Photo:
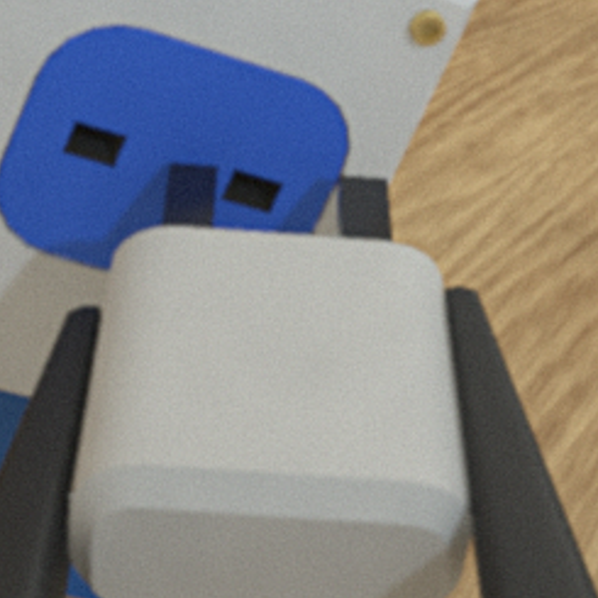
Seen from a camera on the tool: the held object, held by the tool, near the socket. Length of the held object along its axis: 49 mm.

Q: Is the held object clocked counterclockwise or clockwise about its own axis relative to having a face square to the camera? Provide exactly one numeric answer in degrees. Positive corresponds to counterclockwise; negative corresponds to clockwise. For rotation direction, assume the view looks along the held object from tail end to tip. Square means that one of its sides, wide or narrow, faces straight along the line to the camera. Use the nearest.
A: -3.8

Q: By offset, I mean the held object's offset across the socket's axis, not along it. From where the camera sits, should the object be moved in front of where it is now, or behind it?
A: in front

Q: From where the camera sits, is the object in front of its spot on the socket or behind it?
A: behind

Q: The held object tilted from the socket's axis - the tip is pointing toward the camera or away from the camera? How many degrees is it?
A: 10.1° toward

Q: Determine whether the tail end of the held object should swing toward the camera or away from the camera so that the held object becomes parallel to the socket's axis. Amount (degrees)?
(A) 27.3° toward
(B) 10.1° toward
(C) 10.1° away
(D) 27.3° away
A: B

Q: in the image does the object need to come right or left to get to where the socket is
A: left

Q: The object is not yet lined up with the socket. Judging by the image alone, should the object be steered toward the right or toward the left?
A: Toward the left

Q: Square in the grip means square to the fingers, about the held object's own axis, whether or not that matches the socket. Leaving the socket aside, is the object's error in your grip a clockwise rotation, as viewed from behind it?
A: Yes

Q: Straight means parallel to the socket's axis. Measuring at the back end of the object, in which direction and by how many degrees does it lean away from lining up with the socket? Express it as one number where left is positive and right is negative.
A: +9.2°

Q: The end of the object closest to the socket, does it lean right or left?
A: It leans right.

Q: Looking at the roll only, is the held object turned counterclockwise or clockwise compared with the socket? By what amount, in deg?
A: 18.9° counterclockwise
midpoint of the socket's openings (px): (174, 168)
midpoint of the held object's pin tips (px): (277, 178)
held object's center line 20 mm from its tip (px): (274, 307)
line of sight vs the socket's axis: 33.0°
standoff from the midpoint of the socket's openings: 2.2 mm
